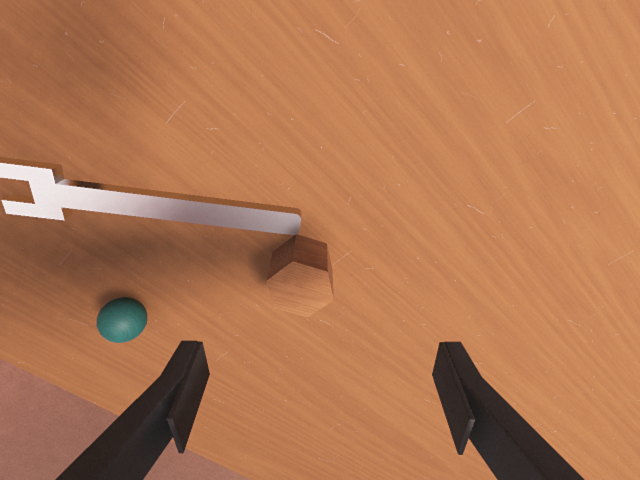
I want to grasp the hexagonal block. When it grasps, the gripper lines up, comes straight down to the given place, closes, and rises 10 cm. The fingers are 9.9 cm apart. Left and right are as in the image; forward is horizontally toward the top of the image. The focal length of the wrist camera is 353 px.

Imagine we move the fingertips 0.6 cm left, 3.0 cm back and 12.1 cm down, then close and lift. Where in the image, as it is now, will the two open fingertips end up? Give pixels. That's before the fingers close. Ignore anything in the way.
[249, 261] and [377, 262]

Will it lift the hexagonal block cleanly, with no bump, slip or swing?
Yes

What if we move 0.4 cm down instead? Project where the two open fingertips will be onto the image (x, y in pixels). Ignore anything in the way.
[209, 351] and [432, 351]

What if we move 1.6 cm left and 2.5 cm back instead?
[180, 395] and [391, 395]

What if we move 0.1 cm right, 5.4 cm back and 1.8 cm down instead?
[232, 401] and [411, 402]
